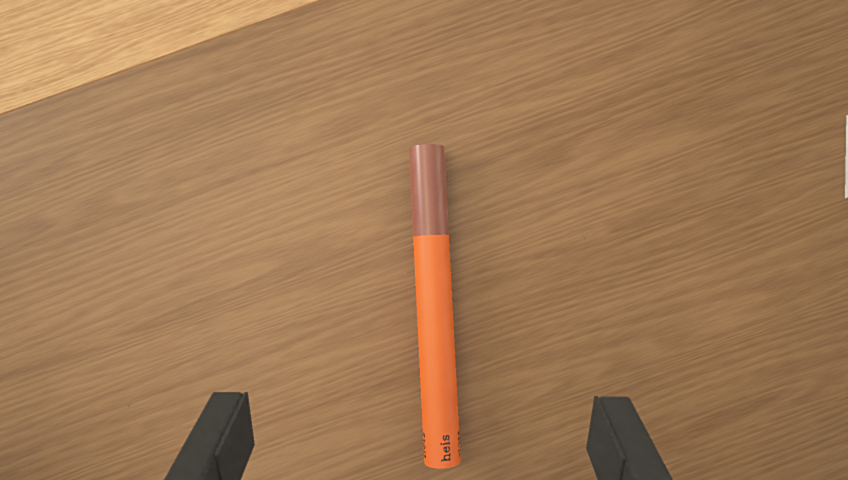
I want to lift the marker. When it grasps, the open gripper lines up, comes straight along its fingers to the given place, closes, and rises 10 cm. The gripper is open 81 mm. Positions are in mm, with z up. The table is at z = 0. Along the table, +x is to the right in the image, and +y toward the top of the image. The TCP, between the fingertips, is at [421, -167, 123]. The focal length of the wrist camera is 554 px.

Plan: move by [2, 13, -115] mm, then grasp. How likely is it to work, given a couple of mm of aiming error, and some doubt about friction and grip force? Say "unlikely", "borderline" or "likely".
likely

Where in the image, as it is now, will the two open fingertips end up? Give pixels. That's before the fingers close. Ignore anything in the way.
[336, 319] and [517, 321]

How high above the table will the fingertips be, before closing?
8 mm
